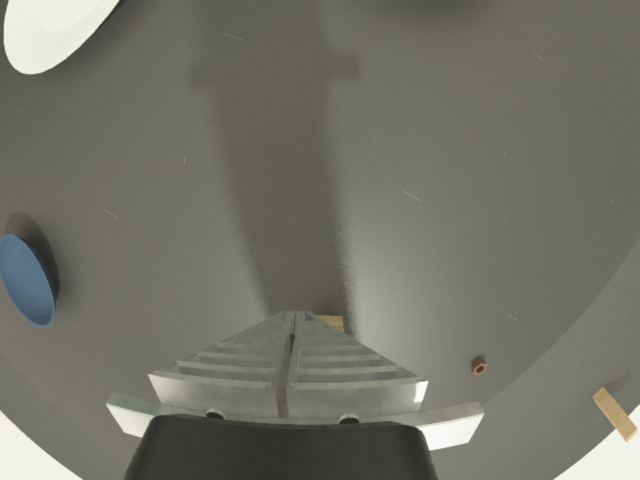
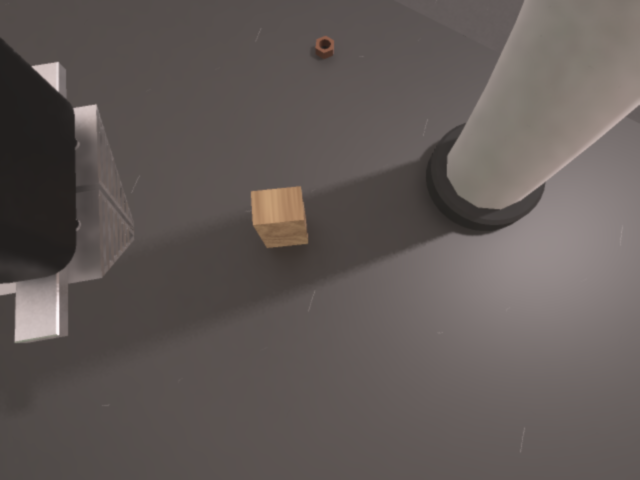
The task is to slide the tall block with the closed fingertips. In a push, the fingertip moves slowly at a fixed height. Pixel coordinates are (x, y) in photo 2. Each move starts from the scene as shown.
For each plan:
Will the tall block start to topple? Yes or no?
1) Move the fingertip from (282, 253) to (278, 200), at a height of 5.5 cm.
Yes
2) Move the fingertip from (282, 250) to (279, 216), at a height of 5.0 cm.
Yes
